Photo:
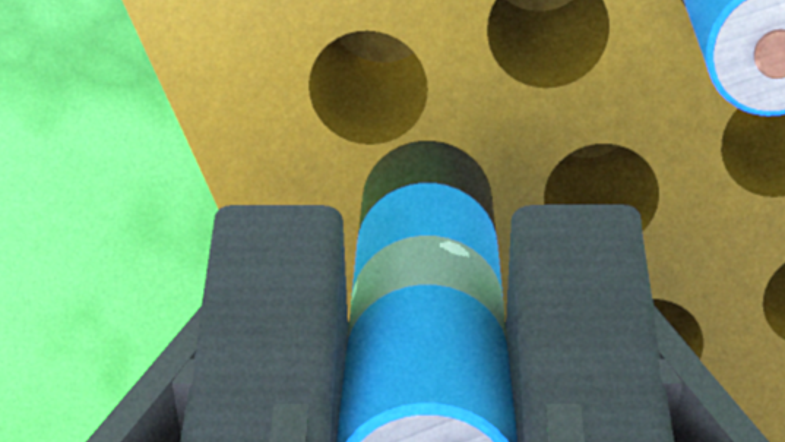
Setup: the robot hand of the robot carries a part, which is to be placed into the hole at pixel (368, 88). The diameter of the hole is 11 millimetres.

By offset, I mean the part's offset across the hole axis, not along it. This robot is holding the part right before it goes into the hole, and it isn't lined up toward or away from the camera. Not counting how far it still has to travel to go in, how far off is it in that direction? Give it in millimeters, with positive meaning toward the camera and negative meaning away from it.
-1 mm
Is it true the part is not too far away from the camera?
No
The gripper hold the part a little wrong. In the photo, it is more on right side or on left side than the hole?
Right side
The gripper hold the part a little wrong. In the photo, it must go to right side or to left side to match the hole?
Left side
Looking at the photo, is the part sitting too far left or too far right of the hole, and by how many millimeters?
Too far right, 6 mm
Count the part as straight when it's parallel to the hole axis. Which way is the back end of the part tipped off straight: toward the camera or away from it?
The back end is tipped toward the camera.
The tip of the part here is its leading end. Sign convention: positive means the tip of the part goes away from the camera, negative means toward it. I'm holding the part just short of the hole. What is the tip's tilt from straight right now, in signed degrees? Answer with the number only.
4
